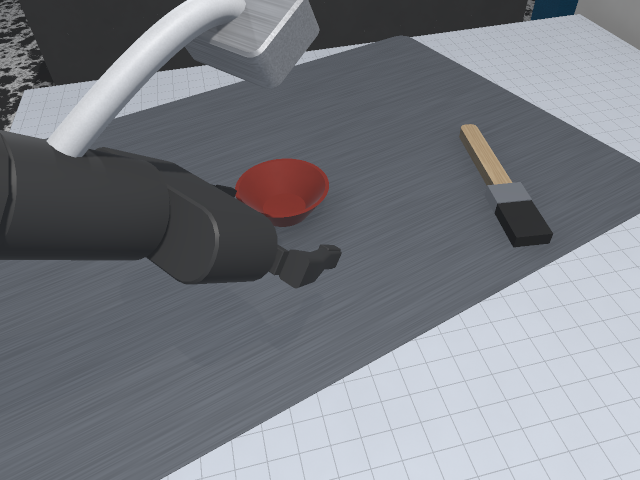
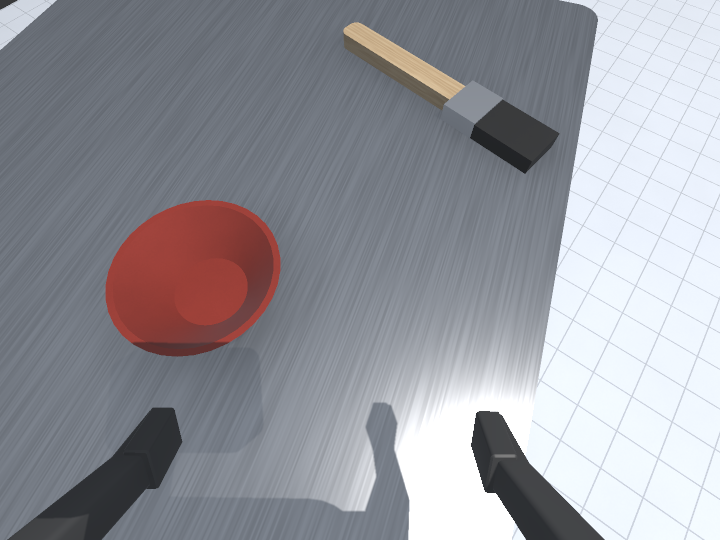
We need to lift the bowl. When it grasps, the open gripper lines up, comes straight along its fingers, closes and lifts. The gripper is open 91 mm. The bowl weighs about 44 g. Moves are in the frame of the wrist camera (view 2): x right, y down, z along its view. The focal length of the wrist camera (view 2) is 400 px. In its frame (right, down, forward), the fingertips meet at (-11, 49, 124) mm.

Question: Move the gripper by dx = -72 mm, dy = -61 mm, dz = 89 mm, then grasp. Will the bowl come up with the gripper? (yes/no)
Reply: yes

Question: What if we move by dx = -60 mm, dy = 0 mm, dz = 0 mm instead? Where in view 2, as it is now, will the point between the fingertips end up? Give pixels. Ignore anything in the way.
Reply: (132, 426)

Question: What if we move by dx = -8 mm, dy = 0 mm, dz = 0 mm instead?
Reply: (300, 426)

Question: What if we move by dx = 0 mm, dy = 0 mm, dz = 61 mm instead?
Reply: (336, 375)

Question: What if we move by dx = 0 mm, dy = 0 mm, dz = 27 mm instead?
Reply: (331, 398)
